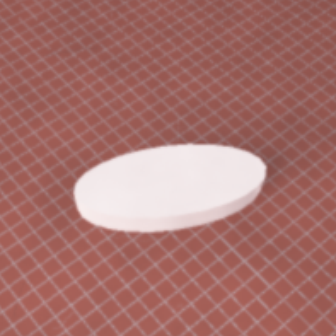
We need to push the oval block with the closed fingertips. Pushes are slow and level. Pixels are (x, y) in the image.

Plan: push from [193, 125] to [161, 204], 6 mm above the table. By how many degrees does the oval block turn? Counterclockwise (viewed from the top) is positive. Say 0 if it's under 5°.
0
